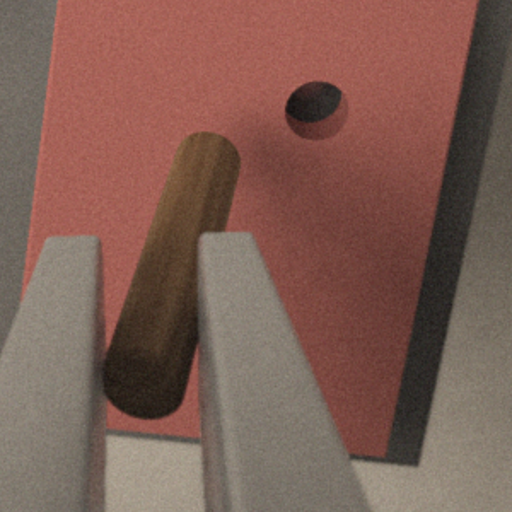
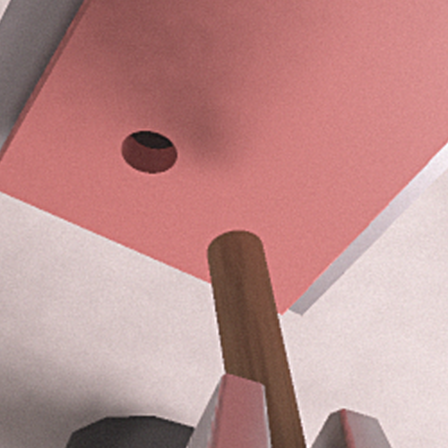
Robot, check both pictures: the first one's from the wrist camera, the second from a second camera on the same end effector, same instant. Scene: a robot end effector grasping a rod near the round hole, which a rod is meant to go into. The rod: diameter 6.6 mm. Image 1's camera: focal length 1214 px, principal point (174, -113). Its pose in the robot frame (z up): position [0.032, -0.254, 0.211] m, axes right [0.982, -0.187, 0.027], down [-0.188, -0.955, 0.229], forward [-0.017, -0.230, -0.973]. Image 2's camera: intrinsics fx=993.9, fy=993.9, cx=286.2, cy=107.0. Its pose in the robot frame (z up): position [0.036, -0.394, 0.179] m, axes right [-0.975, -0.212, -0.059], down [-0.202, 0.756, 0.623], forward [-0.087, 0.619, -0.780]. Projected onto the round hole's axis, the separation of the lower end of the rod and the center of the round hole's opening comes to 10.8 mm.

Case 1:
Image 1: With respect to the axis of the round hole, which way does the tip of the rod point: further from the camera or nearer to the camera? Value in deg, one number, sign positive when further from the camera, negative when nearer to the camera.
-2.9
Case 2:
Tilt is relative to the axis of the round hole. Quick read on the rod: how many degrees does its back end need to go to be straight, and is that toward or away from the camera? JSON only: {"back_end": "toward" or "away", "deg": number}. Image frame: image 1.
{"back_end": "toward", "deg": 2.9}
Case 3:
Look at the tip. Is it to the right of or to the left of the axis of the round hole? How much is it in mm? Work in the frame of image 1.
left, 12.1 mm
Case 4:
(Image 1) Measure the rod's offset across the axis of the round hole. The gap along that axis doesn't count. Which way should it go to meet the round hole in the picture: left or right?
Right
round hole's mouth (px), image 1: (316, 110)
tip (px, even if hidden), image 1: (208, 158)
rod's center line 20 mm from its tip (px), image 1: (172, 283)
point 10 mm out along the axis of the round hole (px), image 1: (330, 151)
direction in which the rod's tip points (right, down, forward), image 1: [0.18, -0.32, 0.93]
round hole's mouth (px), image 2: (149, 152)
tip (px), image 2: (234, 247)
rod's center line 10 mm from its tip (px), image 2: (246, 313)
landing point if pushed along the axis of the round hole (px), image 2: (243, 184)
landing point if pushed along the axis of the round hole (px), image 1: (203, 113)
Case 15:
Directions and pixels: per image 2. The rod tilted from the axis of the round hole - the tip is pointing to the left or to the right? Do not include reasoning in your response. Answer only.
left
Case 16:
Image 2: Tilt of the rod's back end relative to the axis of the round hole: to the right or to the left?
right
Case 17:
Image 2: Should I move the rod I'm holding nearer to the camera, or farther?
I should move it nearer.
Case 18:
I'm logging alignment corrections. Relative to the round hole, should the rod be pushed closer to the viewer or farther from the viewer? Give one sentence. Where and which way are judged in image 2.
It should be pushed closer to the viewer.
